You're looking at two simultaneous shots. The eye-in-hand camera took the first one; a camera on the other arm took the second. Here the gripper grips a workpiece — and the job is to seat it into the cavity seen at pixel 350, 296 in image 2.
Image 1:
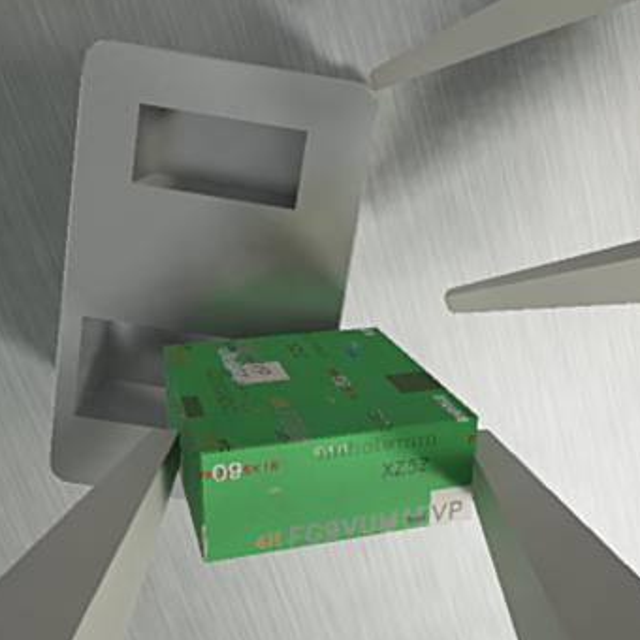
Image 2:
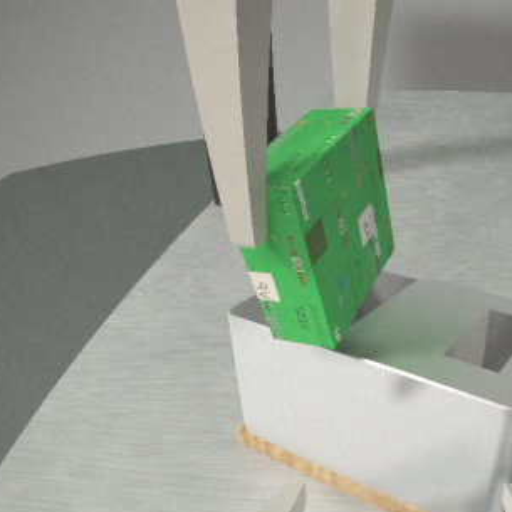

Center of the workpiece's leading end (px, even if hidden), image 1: (274, 377)
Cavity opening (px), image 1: (189, 383)
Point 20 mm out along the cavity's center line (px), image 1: (177, 408)
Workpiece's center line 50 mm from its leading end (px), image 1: (328, 461)
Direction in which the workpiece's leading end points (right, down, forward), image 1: [-0.29, -0.29, 0.91]
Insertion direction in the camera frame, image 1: [0.00, -0.25, 0.97]
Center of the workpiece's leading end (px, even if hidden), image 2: (338, 291)
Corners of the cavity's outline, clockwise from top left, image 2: (274, 317), (362, 265), (417, 279), (336, 336)
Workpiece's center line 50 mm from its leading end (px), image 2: (309, 174)
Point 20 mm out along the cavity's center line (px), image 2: (350, 253)
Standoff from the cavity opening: 14.5 mm
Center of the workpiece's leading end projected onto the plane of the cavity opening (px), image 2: (338, 324)
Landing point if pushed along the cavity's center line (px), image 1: (276, 361)
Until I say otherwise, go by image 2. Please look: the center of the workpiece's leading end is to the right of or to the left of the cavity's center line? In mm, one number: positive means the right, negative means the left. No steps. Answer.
-5.1
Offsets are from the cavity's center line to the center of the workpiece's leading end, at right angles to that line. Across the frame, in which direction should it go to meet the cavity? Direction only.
right
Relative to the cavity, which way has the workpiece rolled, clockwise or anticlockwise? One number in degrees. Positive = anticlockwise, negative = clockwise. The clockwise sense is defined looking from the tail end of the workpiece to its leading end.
+9.3
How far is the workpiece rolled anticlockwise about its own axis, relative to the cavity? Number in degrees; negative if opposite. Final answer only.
+9.3
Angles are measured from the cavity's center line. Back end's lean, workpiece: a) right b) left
b
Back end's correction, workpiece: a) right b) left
a
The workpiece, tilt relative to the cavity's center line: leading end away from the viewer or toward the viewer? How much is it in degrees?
Away, 13.8 degrees
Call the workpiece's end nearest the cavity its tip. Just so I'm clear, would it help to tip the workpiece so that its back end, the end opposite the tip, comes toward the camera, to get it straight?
No
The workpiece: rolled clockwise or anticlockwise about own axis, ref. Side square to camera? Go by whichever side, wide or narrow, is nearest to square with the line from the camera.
Clockwise
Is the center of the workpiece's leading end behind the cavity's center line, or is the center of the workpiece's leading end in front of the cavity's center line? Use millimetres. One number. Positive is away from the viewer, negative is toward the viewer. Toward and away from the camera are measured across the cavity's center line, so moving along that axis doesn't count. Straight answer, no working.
-26.1
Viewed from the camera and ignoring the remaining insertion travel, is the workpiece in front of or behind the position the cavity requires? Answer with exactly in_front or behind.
in_front
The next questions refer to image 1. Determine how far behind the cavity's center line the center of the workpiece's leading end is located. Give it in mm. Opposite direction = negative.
-14.5
